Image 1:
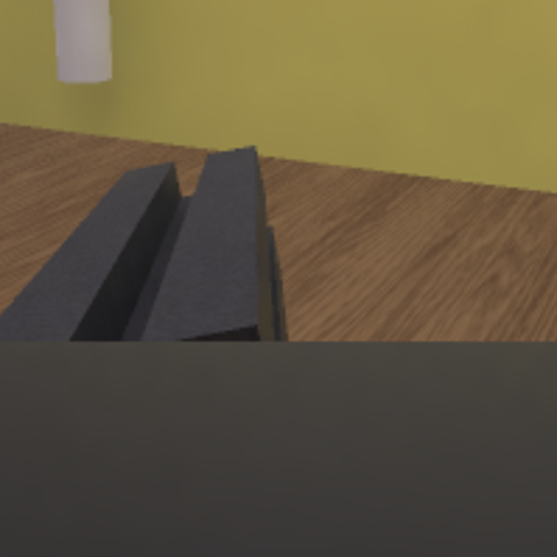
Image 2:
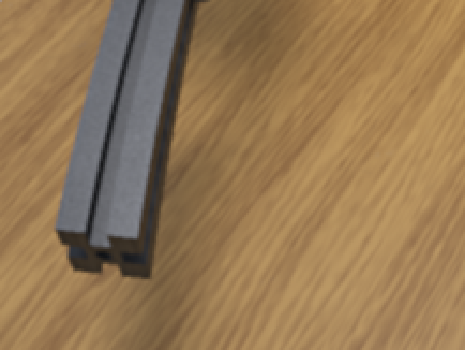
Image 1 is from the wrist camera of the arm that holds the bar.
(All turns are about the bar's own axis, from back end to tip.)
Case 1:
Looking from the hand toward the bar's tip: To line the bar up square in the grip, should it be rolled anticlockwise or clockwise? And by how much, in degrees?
11.3 deg clockwise
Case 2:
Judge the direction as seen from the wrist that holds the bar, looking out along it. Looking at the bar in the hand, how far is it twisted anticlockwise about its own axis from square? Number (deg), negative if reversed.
11.3
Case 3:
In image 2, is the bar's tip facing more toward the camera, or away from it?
toward
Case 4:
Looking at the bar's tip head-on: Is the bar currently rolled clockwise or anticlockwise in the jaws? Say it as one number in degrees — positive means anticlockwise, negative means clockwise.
-11.3
